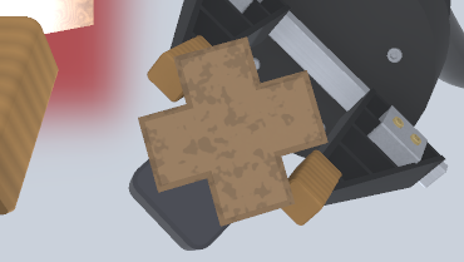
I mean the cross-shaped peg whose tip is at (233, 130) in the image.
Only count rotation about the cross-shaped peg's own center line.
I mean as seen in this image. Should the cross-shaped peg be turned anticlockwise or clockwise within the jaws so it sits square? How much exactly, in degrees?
30 degrees anticlockwise
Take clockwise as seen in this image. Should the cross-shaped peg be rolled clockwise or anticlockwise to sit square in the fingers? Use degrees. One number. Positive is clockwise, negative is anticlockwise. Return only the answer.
-30
